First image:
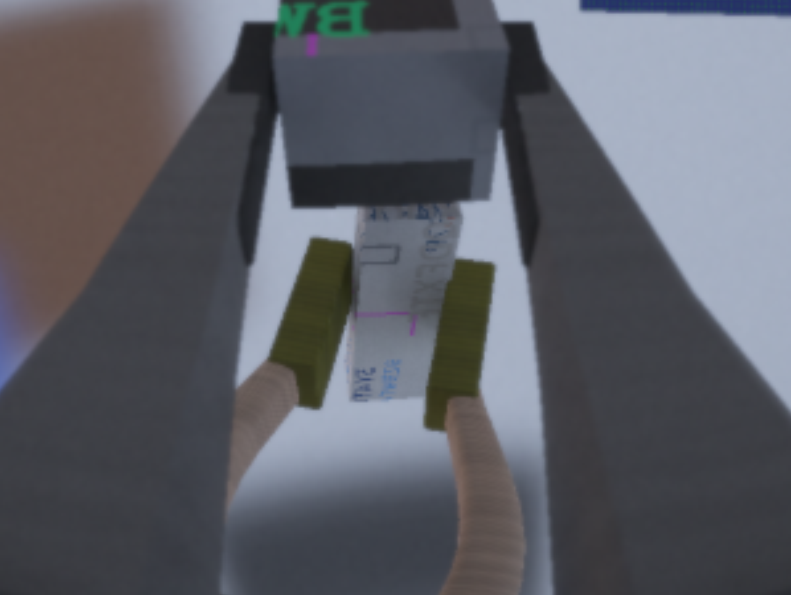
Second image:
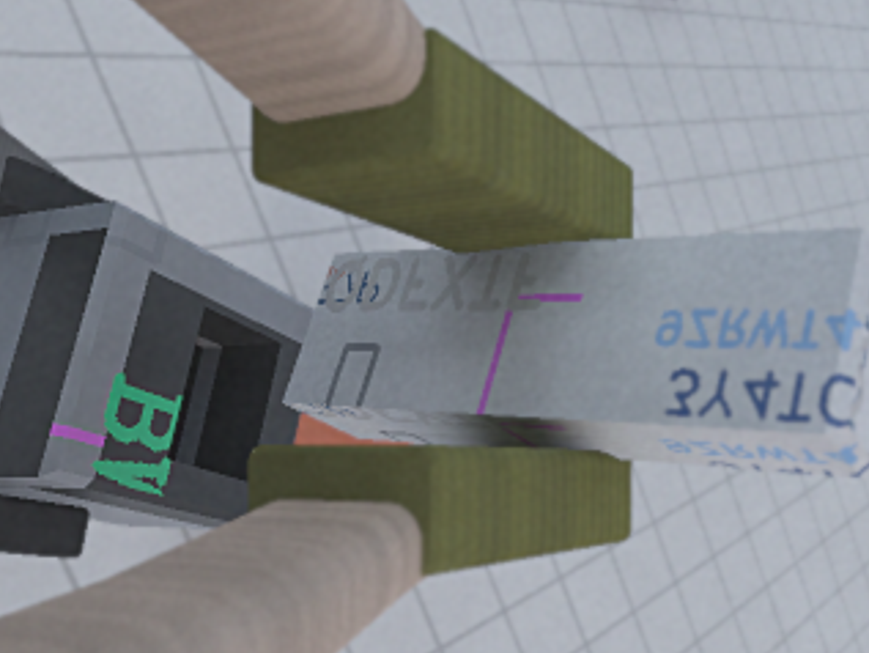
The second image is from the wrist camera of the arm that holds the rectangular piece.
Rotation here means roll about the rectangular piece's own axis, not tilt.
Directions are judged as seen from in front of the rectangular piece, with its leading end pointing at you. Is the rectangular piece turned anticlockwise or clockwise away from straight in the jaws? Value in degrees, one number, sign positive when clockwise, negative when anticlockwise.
-19
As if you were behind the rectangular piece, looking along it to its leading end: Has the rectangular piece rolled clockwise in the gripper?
yes
